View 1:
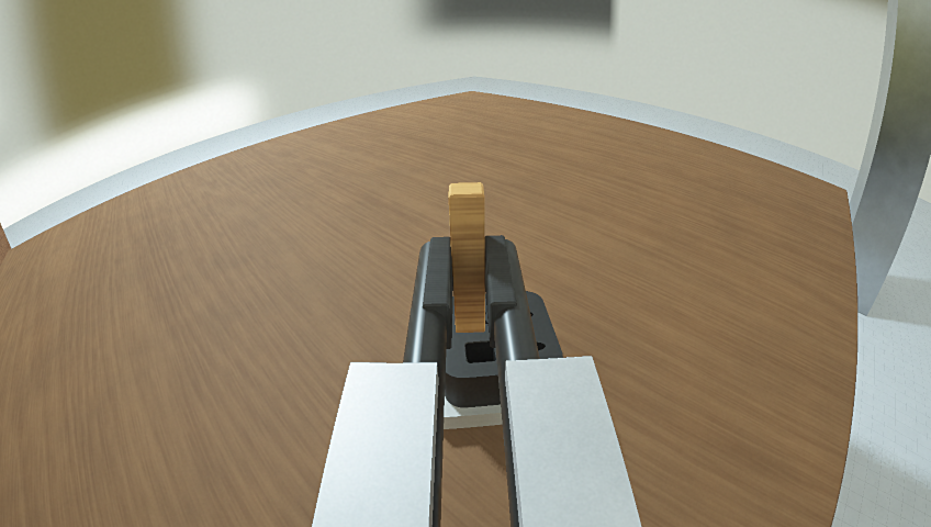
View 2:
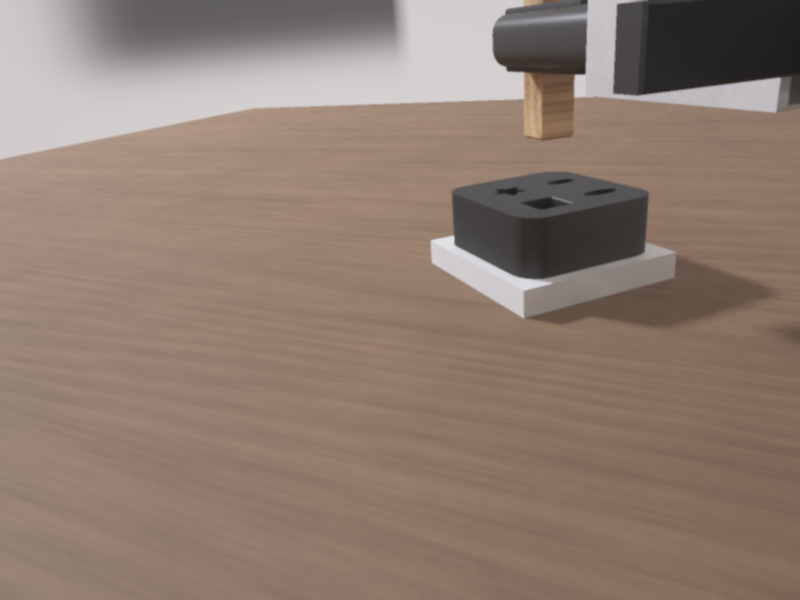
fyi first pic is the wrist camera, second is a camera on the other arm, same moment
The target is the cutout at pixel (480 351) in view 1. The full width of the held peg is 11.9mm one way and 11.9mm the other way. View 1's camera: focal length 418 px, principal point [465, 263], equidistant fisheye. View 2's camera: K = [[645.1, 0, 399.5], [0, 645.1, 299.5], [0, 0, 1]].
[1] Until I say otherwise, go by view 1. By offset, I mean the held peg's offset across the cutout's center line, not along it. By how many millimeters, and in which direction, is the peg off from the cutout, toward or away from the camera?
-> 8.5 mm toward the camera
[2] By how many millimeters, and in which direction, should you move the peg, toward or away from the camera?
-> 8.5 mm away from the camera
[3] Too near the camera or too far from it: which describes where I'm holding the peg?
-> Too near the camera.
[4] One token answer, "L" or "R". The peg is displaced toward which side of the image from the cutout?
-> L
